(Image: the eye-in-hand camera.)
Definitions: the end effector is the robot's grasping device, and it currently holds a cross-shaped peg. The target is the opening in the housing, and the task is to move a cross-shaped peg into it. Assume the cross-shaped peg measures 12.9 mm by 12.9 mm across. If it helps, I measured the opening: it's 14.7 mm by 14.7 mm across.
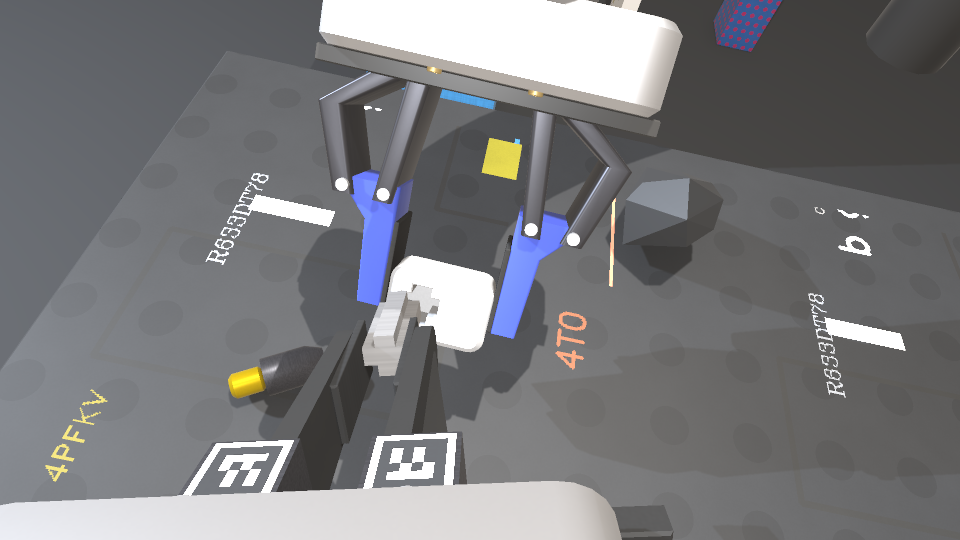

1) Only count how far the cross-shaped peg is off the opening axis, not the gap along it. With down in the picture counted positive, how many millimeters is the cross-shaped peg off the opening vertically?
-7.8 mm
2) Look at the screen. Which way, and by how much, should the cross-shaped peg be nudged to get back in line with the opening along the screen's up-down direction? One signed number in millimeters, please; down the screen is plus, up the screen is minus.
+7.8 mm
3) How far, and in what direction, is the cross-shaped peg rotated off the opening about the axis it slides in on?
16 degrees counterclockwise
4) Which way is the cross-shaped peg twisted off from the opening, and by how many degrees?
Counterclockwise, 16°
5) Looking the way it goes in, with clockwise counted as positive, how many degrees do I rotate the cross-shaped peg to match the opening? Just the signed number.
+16
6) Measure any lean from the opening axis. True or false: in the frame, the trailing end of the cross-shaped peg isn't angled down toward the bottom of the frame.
False
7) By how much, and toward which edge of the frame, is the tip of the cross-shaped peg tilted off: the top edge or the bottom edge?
9° toward the top edge
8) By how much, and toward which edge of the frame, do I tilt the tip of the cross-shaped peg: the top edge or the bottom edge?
9° toward the bottom edge
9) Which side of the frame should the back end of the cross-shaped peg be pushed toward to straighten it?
Left
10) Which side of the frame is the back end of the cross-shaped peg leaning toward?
Right
